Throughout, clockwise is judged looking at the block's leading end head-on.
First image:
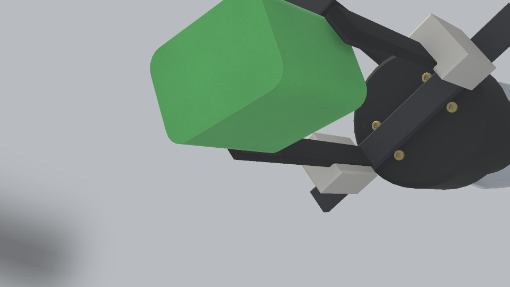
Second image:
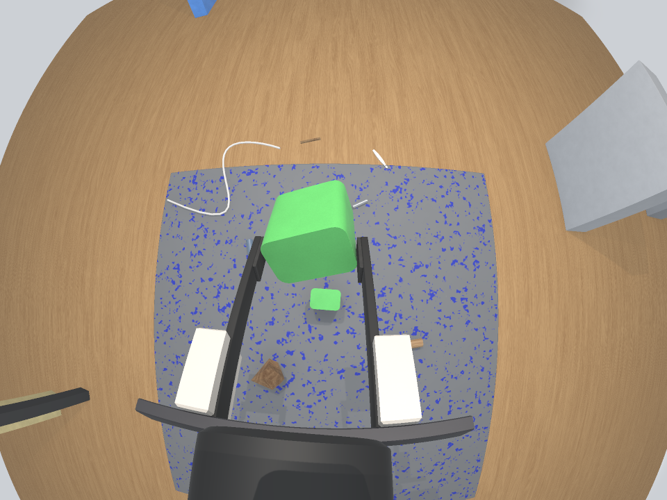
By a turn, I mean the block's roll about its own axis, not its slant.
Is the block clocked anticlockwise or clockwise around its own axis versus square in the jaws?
Clockwise
